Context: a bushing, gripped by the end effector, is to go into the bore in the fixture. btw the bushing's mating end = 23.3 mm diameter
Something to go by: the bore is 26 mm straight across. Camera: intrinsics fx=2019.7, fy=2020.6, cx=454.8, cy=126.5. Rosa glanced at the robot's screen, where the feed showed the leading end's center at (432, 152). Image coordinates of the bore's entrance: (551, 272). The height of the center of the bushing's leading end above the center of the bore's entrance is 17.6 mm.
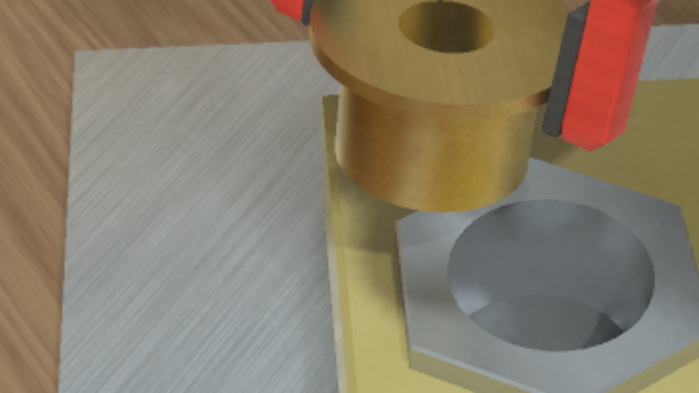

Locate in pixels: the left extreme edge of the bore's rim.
(447, 265)

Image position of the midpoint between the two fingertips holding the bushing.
(435, 74)

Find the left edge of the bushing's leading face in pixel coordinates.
(335, 141)

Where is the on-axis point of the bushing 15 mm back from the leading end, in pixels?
(444, 47)

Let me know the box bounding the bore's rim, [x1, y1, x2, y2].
[447, 199, 654, 351]

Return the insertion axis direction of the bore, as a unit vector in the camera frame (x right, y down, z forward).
[-0.03, 0.73, 0.68]

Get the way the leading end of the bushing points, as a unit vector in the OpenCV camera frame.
[-0.10, 0.81, 0.57]

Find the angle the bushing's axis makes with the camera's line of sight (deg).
54.3°

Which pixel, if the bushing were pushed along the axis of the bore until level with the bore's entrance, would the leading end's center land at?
(428, 254)

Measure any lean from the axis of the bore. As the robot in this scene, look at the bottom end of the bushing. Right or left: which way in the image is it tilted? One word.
left

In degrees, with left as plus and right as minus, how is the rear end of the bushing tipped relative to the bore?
-3.5°

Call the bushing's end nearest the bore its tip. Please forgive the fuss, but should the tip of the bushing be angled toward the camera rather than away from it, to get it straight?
No

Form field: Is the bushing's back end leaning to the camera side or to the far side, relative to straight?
The back end leans 7.8° to the far side.

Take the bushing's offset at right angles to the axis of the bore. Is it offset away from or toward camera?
Away

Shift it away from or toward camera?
Toward
